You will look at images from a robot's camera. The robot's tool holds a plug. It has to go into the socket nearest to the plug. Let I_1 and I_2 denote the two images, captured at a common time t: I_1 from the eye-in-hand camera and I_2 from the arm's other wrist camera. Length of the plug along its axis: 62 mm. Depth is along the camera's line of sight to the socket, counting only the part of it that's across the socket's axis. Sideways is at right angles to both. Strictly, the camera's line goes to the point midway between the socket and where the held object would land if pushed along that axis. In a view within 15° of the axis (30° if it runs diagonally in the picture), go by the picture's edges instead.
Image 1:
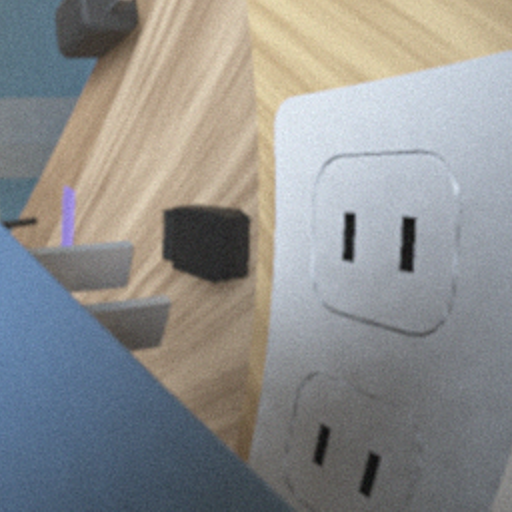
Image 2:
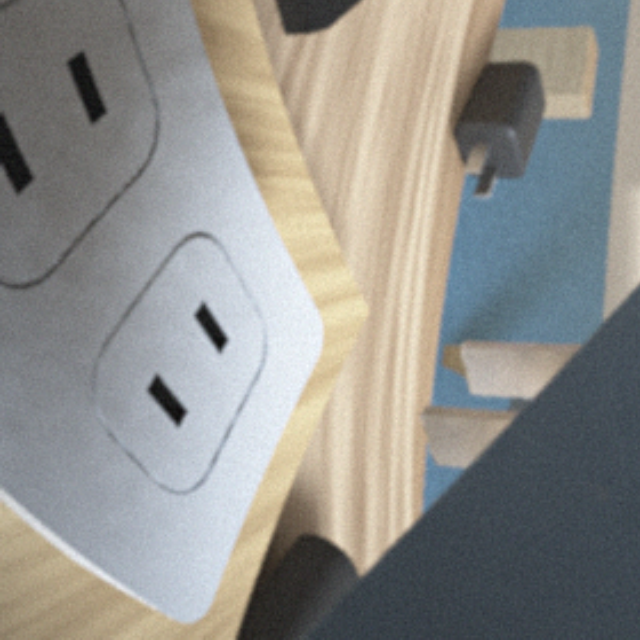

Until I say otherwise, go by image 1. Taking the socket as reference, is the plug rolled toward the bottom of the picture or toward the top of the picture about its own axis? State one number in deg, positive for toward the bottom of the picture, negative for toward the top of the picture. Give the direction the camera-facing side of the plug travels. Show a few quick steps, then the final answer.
Across its tip, its midline runs from [143, 311] to [151, 268]
Matched to the socket, that would run from [146, 315] to [148, 265]
So it's rolled about 20° toward the bottom of the picture
So: 20
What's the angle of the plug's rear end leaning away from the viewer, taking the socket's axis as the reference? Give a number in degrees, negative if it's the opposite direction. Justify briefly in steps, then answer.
If it were straight, the plug would be seen about 66° from end-on
It's seen about 68° from end-on
Its rear end leans 68 - 66 = 2° away from the viewer, so its tip points toward the viewer
So: 2
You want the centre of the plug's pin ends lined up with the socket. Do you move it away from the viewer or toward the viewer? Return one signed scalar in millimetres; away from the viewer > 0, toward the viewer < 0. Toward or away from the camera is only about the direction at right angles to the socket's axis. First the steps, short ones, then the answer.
Image 1: tip at [147, 290], socket at [377, 240]
Image 2: tip at [448, 399], socket at [189, 363]
Let g be the gap along the axis, d the offset away from image 1's camera, and s the offset downward in image 1
s ≈ 0.6 mm
In image 1 it looks 27.5 mm out along the axis: 0.68 g + 0.73 d = 27.5
In image 2 it looks -1.8 mm across the axis (down is positive): -0.96 d - 0.27 s = -1.8
Solving: g = 38.6 mm, d = 1.7 mm
So: -1.7
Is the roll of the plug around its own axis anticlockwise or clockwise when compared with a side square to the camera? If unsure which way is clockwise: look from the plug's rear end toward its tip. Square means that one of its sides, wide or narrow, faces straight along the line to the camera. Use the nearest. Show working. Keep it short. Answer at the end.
Across its tip, its midline runs from [143, 311] to [151, 268]
Square to the camera, that would run from [148, 316] to [145, 264]
So it's rolled about 36° clockwise
So: clockwise
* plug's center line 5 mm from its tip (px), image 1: [108, 295]
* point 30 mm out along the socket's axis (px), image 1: [214, 275]
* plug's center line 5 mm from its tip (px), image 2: [492, 402]
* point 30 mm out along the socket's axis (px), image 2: [377, 405]
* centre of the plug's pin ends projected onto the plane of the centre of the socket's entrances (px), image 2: [191, 349]
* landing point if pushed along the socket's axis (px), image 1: [370, 247]
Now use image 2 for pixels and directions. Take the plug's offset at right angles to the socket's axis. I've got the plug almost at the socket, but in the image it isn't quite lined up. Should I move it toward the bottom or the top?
bottom
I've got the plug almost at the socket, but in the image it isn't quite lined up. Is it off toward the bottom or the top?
top
